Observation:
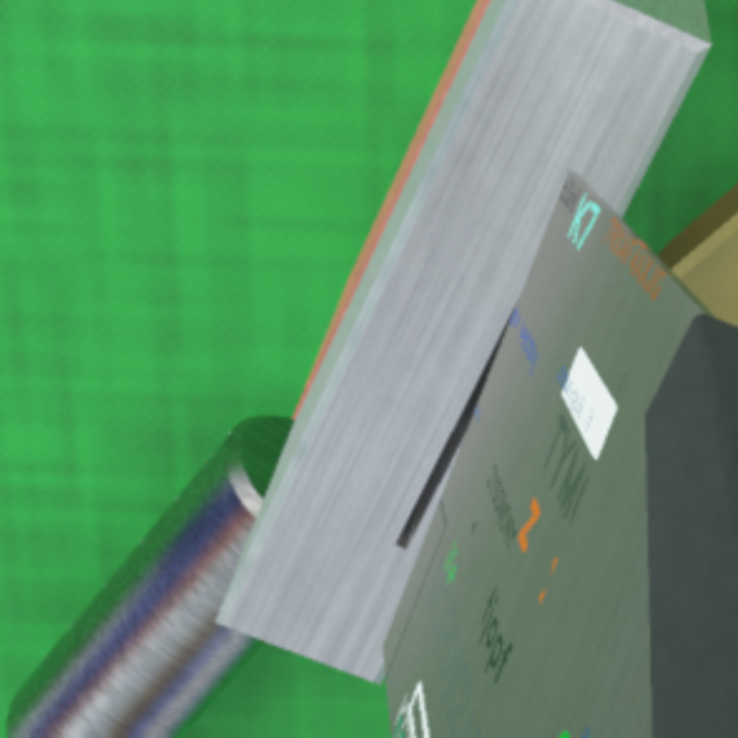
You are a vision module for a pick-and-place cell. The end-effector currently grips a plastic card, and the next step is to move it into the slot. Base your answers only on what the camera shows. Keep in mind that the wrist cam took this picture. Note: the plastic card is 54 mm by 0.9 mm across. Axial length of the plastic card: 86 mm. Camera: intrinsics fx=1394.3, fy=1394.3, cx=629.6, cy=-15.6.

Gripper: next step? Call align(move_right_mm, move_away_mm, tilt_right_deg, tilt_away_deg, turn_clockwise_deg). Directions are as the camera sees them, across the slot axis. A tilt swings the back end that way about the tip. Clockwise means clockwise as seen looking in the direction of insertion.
align(0.2, 7.6, -11, 15, 2)
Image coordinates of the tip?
x=479, y=407
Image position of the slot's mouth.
x=487, y=374
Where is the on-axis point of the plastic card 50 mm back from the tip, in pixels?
x=565, y=661
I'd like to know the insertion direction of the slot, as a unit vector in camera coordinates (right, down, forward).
[0.00, -0.28, 0.96]
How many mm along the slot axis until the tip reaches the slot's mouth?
18.3 mm
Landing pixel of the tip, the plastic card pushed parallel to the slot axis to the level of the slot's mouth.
x=496, y=318
